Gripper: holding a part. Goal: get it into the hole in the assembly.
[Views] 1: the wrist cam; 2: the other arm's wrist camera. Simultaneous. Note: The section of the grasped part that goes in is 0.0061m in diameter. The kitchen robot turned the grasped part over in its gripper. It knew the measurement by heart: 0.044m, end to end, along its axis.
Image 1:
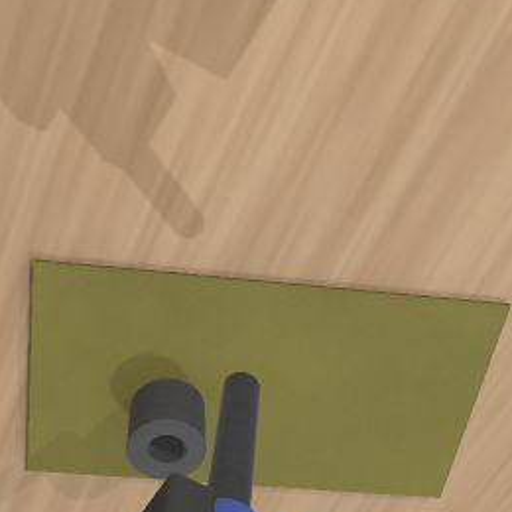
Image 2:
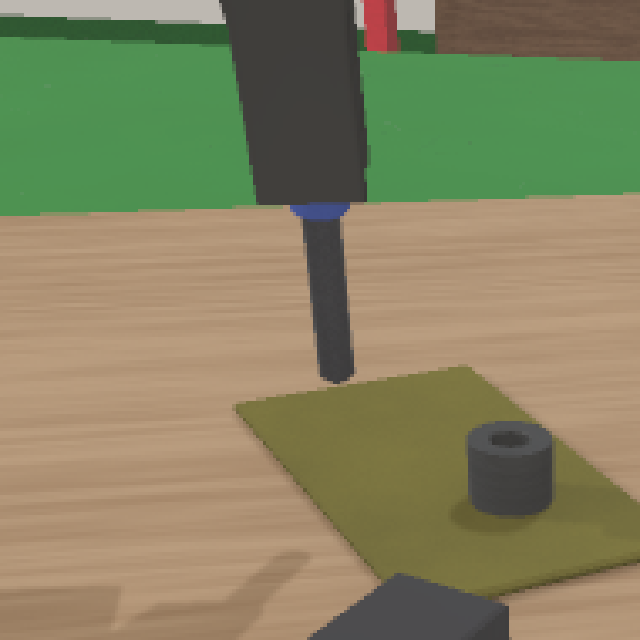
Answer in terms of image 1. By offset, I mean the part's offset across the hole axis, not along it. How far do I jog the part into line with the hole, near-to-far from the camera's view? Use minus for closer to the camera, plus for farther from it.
+26 mm
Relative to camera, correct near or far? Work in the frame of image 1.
Far
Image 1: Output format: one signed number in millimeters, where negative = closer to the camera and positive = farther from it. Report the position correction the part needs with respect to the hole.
26
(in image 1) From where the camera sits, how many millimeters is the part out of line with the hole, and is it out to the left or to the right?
14 mm, to the right
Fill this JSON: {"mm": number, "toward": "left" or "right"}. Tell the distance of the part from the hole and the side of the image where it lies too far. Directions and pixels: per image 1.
{"mm": 14, "toward": "right"}
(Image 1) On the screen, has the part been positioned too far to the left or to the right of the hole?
It has been positioned too far to the right.
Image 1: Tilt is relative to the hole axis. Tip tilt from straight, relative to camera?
4° away from the camera.
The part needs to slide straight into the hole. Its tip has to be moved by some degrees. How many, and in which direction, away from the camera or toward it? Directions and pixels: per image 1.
4 degrees, toward the camera.
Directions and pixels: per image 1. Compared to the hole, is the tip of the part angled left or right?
Right.
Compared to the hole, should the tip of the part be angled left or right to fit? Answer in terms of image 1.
Left.
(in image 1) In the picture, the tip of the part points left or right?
right
